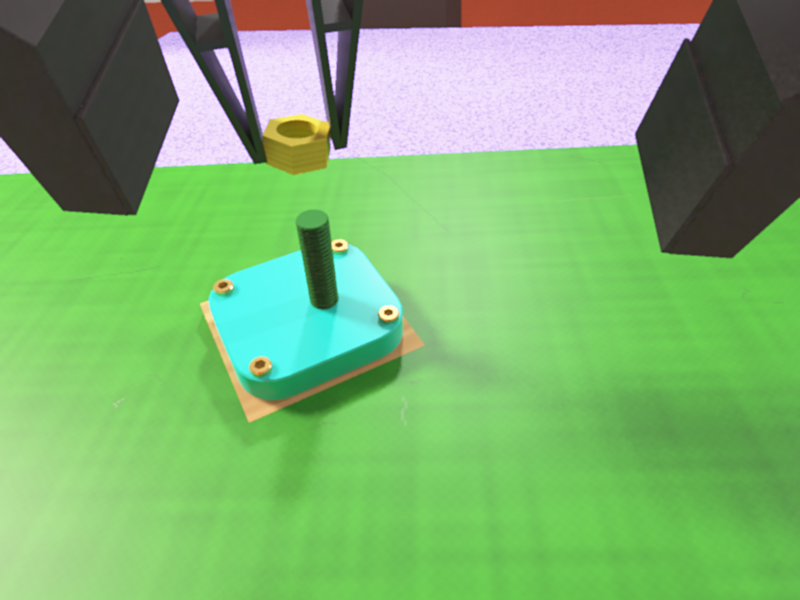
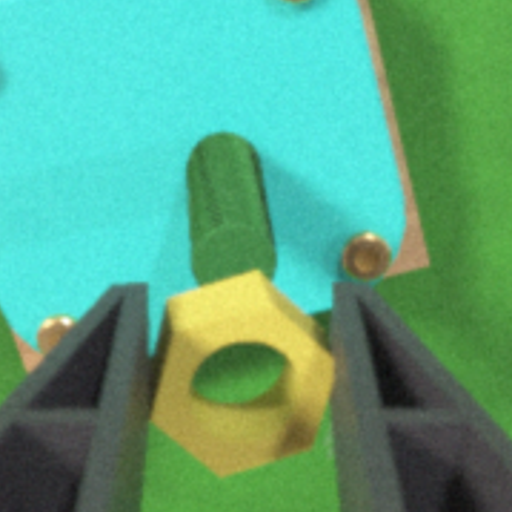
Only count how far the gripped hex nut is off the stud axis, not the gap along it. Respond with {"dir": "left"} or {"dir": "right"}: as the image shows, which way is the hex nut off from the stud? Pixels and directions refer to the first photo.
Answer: {"dir": "left"}
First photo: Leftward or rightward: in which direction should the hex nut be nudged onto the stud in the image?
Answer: Rightward
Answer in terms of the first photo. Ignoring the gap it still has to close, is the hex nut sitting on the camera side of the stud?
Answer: Yes
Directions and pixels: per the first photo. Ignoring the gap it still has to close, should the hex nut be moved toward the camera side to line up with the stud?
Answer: No
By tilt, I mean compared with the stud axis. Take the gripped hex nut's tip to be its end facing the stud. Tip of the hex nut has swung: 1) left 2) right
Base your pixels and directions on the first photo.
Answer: 1
